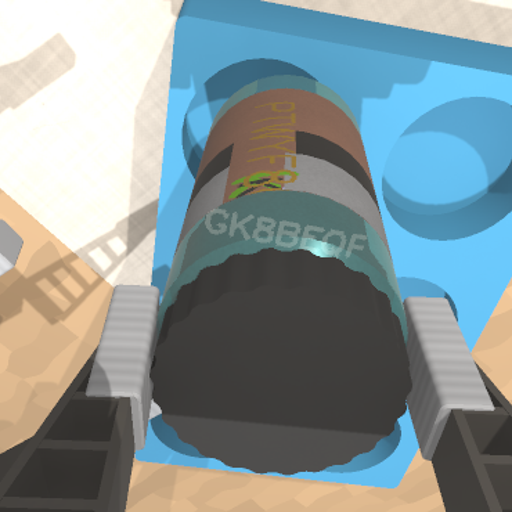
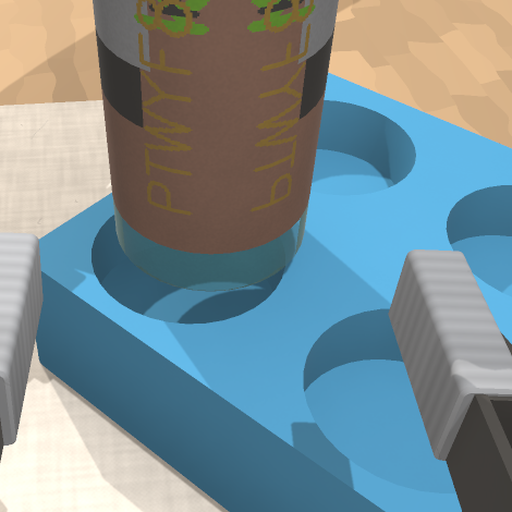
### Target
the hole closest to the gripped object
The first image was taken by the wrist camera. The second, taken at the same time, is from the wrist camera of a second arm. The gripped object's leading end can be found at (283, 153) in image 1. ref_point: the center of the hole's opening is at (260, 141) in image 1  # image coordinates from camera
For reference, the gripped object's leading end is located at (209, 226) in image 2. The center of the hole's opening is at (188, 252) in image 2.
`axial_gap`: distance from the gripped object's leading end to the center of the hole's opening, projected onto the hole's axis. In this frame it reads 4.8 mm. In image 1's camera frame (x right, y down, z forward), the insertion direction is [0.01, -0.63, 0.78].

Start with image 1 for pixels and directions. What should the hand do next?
Swing the gripped object's back end 4° right, pivoting on its leading end. Move the gripped object 7.4 mm left and 3.1 mm closer to the camera. Then slide it straight in.
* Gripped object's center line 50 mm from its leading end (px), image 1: (281, 225)
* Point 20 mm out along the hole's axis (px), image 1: (262, 166)
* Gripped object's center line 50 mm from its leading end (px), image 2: (212, 68)
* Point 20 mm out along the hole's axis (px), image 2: (190, 195)
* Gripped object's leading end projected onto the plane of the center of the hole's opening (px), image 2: (208, 239)
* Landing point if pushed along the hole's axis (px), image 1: (282, 147)

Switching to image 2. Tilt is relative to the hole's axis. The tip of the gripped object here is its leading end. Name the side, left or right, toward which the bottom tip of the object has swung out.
right

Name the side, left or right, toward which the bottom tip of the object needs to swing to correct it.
left

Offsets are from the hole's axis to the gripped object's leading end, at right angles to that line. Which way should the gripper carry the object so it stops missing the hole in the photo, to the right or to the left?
It should carry it to the left.

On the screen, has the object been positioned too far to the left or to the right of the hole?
It has been positioned too far to the right.
